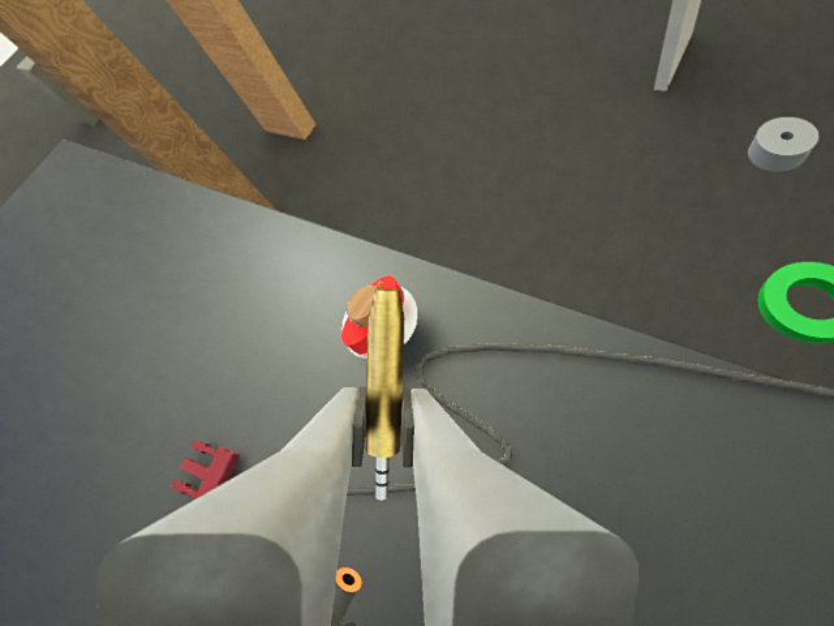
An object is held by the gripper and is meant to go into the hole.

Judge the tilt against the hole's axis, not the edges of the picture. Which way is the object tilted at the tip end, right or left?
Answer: Right
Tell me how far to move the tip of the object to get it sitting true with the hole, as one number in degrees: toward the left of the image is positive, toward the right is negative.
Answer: 21.4°
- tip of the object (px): (381, 497)
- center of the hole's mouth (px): (348, 579)
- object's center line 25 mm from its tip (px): (384, 408)
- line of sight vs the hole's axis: 48.3 degrees
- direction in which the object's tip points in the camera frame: [-0.04, 0.98, 0.18]
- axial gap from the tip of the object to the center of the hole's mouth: 26.3 mm
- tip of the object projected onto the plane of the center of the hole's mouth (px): (344, 576)
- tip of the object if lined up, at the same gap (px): (386, 500)
